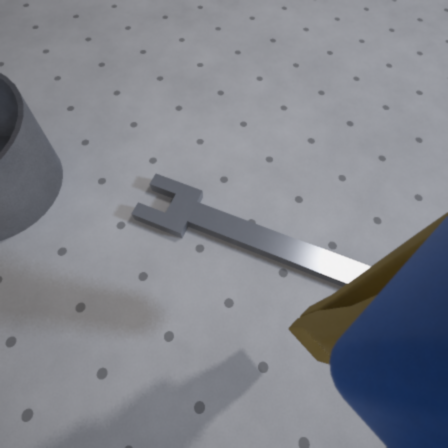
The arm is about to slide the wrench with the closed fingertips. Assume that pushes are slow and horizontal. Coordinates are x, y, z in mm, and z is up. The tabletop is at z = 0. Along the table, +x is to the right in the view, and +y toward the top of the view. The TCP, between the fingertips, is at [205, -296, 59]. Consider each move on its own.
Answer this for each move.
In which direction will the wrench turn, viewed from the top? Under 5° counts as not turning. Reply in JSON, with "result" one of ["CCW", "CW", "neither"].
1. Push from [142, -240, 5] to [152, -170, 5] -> {"result": "CW"}
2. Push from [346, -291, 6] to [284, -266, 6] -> {"result": "neither"}
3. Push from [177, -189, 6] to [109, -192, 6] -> {"result": "CCW"}
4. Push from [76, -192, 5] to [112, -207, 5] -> {"result": "neither"}
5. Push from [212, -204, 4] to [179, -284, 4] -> {"result": "CW"}
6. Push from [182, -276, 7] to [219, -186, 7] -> {"result": "CCW"}
